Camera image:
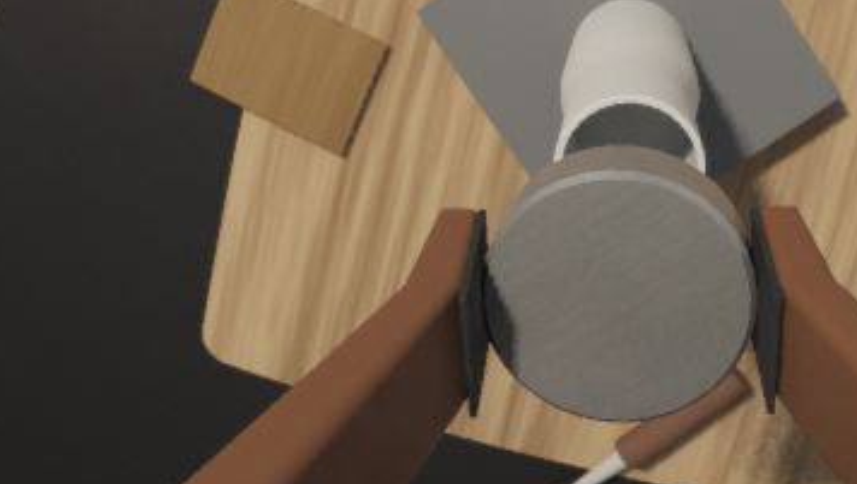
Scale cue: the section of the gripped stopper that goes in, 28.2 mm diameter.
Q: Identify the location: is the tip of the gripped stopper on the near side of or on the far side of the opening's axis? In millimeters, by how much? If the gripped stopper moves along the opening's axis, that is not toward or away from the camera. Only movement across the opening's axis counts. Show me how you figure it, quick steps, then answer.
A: Leading end at (629, 211), opening at (629, 168)
Gap along the axis ≈ 33.0 mm
Pushed straight in, it lands at (629, 163)
Its miss has a component of 5.5 px to the near side
Scale that way ≈ 4.62 px/mm
Offset = 5.5 / 4.62 = 1.2 mm
Final answer: Near side, 1.2 mm
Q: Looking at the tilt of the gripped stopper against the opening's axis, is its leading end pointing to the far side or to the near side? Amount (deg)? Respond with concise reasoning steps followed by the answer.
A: Leading end at (629, 211)
30 mm back along its center line: (621, 269)
If it were straight, that would be at (629, 269)
The difference has a component of 0.3 px to the near side
At about 6.03 px/mm, that's 0.3 / 6.03 = 0.0 mm
Its rear end leans asin(0.0 / 30) = 0° that way
Final answer: 0°
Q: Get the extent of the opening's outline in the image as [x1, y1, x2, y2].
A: [561, 102, 697, 233]
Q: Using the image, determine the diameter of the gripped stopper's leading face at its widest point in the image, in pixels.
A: 127 px
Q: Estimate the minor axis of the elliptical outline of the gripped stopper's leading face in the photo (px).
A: 119 px
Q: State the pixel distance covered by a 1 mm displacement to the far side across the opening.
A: 4.6
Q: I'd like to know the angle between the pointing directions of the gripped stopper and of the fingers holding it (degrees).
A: 11°
